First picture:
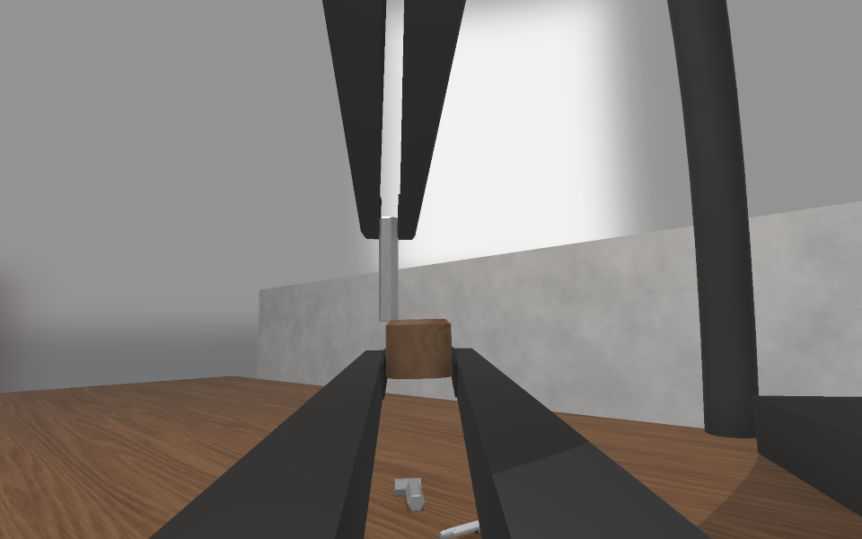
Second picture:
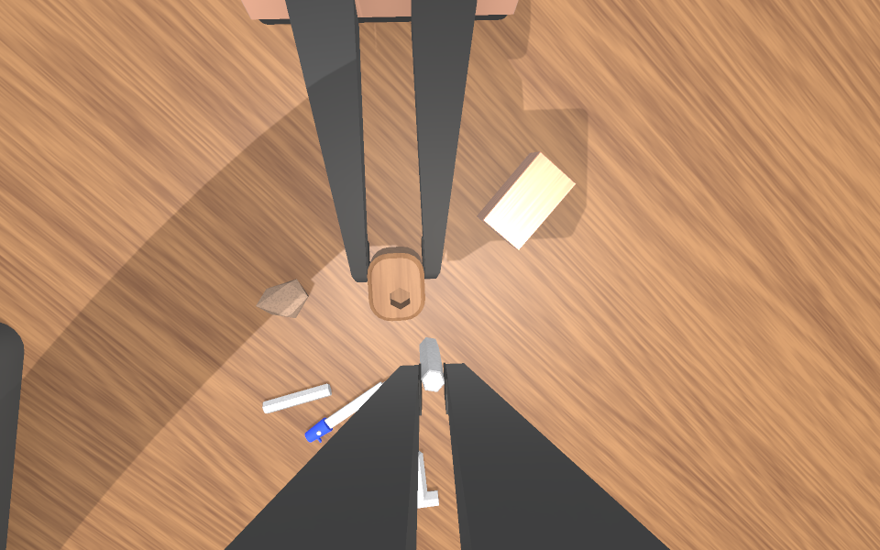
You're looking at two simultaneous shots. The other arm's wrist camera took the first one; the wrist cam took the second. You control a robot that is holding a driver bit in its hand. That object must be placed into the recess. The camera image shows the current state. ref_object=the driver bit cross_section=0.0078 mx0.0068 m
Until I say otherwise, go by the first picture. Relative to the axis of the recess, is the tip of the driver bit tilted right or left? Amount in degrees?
Left, 1 degree
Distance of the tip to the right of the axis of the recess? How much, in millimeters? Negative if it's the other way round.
-9.7
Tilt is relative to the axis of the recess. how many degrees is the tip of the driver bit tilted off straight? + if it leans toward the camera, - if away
-3°
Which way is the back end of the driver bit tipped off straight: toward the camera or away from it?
The back end is tipped toward the camera.
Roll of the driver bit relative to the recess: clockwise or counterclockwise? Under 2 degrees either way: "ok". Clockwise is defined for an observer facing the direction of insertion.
Counterclockwise
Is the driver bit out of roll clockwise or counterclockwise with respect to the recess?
Counterclockwise
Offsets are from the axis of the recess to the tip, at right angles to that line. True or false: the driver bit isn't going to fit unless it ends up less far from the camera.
True
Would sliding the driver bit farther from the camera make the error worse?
Yes
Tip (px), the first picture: [388, 321]
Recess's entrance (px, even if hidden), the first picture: [414, 320]
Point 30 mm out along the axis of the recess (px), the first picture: [413, 235]
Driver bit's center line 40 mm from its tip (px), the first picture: [388, 218]
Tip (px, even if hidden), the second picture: [429, 346]
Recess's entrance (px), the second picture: [400, 298]
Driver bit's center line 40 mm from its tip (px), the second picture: [433, 381]
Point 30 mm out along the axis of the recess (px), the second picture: [399, 320]
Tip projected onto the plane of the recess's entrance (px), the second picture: [429, 345]
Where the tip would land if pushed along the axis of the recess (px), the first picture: [388, 322]
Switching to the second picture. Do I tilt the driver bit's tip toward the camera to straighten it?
Yes.
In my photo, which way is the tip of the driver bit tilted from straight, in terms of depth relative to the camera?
Away from the camera
